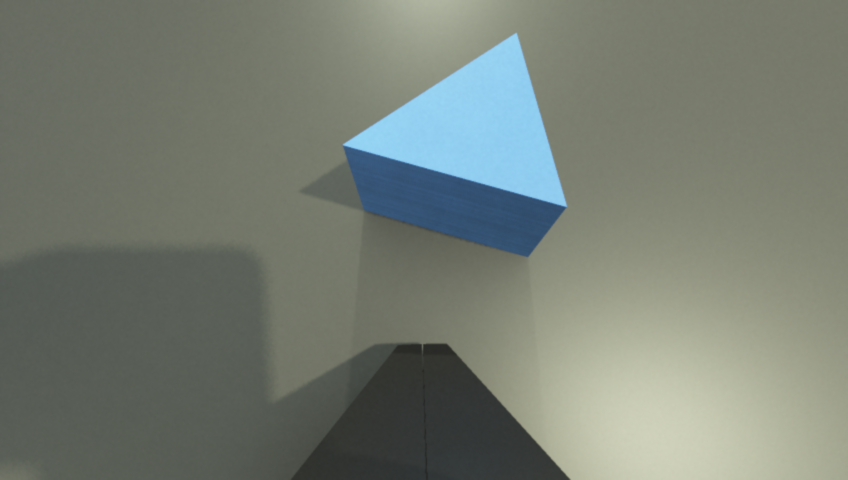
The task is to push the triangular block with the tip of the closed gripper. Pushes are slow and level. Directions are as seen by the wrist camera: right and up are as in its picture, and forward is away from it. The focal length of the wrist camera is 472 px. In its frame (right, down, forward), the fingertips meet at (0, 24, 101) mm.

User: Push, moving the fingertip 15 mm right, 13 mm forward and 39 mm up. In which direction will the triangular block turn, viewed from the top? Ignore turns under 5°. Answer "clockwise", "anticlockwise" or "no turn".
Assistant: anticlockwise
